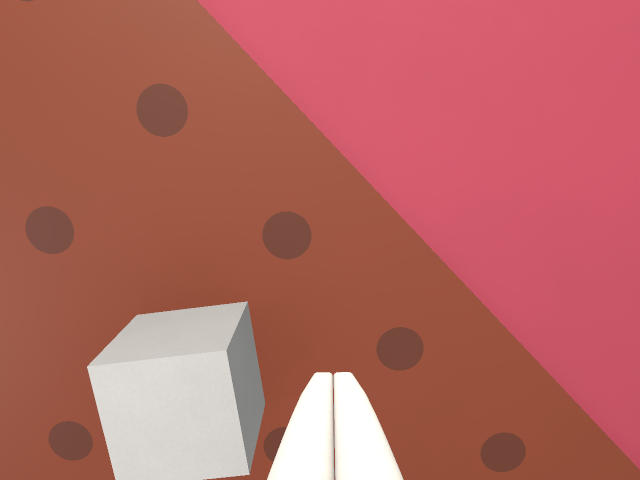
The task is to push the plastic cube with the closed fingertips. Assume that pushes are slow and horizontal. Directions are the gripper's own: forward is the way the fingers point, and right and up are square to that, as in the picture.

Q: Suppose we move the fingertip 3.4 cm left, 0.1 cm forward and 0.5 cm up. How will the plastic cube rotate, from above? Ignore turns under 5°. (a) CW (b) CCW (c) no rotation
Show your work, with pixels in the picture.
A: The push goes from (333, 395) to (203, 380).
In the picture, it goes mostly left.
The center of mass is at (188, 387). Projected to the push's height, it's at (174, 413).
The push's line passes above the center of mass.
Pushing left, above the center of mass, turns it counterclockwise.
Answer: b

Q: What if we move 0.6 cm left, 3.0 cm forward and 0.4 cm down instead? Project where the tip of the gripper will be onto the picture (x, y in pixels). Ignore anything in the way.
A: (315, 345)

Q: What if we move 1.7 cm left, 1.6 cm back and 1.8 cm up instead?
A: (258, 376)
